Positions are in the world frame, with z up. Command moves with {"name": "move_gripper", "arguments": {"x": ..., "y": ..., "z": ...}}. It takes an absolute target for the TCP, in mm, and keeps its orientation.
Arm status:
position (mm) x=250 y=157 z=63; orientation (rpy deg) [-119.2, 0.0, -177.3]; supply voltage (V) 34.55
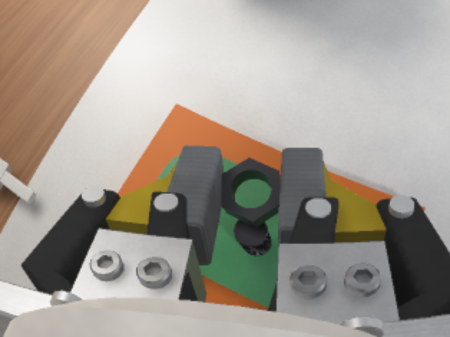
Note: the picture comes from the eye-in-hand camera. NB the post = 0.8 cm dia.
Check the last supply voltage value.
34.55 V
